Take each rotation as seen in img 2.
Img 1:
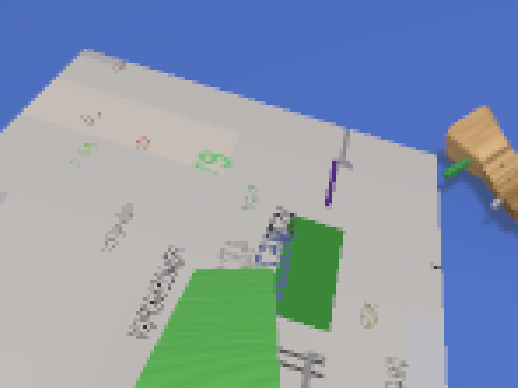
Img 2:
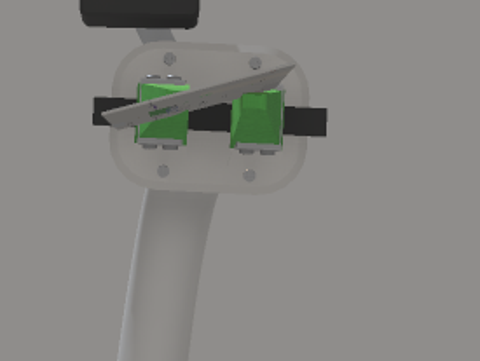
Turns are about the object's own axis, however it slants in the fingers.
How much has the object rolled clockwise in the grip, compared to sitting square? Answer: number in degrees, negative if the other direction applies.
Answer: -18
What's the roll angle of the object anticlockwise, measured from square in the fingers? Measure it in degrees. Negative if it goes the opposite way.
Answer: 18
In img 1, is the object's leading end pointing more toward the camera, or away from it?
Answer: Away
